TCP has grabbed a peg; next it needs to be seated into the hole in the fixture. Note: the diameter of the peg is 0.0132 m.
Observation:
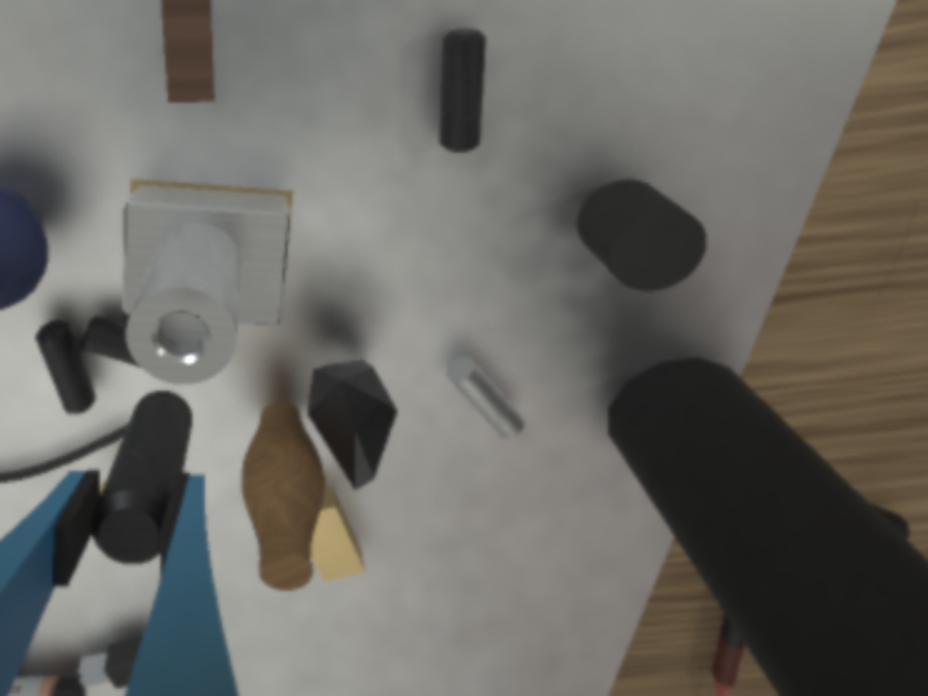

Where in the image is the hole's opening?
[181, 337]

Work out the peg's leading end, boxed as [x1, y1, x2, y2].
[142, 394, 185, 435]

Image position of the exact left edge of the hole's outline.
[156, 332]

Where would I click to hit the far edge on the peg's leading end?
[159, 435]

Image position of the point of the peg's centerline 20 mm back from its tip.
[148, 468]

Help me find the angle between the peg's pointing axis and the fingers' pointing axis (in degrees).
7.2

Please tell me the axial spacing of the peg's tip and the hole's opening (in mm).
33.2

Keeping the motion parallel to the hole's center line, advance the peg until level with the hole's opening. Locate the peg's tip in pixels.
[181, 334]

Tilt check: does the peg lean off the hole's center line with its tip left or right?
right

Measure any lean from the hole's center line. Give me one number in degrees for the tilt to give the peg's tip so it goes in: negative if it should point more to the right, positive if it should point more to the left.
+2.1°

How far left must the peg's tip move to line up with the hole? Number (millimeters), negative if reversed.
-0.2

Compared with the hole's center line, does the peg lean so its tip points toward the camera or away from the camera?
away

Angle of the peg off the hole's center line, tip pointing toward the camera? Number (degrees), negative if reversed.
-9.5
